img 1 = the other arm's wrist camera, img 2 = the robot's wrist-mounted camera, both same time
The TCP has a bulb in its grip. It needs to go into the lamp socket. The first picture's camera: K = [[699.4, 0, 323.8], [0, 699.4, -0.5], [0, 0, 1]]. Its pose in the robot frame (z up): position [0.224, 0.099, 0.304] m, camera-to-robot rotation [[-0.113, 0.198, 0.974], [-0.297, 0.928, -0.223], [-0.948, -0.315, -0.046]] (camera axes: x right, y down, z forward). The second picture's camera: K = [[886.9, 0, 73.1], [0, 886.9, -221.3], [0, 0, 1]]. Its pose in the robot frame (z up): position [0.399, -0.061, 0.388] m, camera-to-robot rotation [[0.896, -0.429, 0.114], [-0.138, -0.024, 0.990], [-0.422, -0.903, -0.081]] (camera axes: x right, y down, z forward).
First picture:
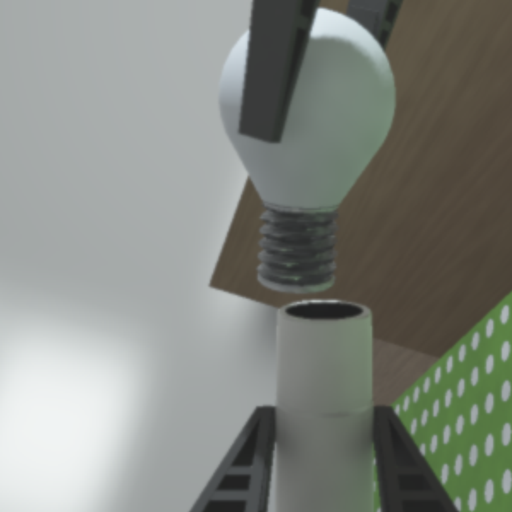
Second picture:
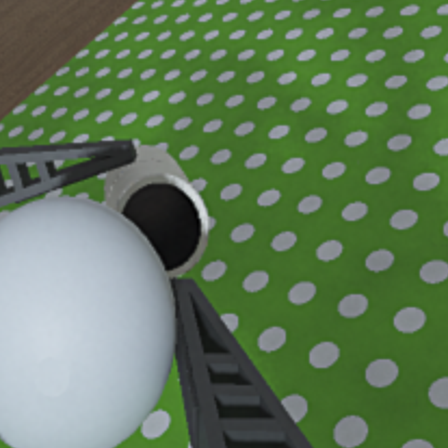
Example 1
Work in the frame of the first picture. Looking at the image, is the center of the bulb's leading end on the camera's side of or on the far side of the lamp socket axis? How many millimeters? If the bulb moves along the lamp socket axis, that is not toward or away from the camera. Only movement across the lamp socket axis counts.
16.6 mm to the camera's side

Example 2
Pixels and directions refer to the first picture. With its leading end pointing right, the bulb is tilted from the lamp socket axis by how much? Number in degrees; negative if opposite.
-3

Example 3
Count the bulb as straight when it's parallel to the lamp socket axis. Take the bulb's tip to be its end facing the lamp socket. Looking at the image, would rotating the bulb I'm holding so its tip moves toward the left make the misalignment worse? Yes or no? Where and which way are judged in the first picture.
Yes

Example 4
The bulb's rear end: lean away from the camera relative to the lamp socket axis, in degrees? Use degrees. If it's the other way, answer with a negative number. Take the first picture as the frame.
-7

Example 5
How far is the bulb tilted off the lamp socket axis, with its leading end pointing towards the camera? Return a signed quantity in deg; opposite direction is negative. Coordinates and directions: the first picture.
-7

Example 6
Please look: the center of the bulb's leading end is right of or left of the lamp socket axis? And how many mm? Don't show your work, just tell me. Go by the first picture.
6.3 mm left

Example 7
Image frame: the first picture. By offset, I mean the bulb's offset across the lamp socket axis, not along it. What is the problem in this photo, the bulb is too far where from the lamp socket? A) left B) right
A
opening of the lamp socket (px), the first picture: [324, 310]
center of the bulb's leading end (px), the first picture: [295, 280]
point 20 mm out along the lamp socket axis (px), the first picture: [324, 220]
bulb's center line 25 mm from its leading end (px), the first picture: [303, 161]
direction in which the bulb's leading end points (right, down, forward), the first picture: [-0.06, 0.99, -0.08]
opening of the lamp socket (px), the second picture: [160, 226]
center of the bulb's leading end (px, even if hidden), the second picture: [81, 237]
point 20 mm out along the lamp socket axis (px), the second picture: [170, 250]
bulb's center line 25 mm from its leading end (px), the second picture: [71, 286]
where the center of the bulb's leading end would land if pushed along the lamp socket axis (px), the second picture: [81, 226]
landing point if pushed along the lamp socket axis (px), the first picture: [295, 329]
